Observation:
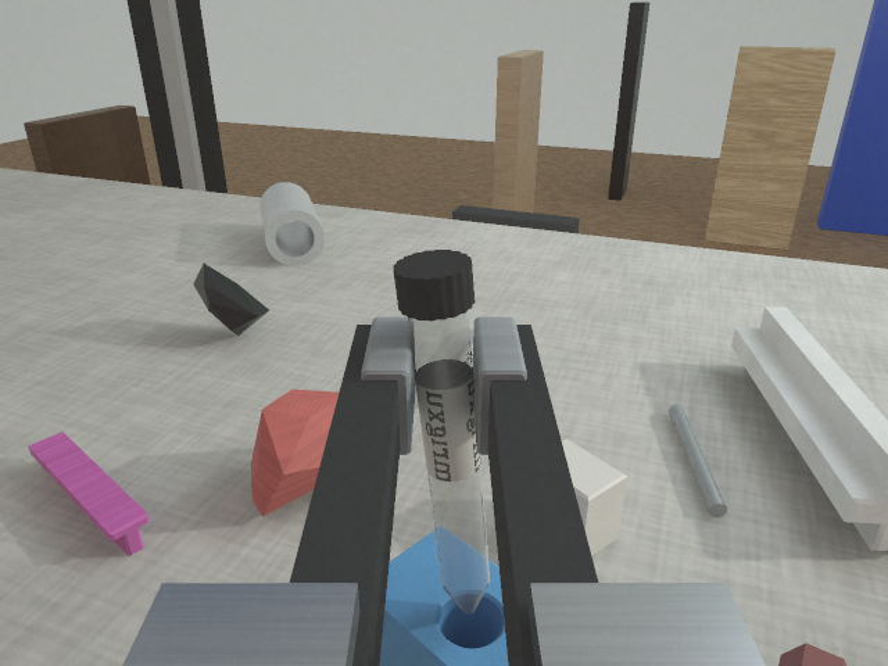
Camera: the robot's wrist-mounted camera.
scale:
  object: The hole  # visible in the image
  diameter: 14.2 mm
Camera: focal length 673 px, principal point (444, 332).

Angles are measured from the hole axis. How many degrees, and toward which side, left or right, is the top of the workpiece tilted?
5.2 degrees, left
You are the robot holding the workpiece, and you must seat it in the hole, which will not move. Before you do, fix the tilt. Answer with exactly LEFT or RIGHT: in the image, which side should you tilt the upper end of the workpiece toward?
RIGHT
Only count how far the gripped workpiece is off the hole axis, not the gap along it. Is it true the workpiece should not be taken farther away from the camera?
Yes
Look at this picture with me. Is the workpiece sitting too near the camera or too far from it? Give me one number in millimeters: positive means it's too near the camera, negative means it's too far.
-1.9 mm
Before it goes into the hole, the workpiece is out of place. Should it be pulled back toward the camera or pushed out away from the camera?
Pulled back
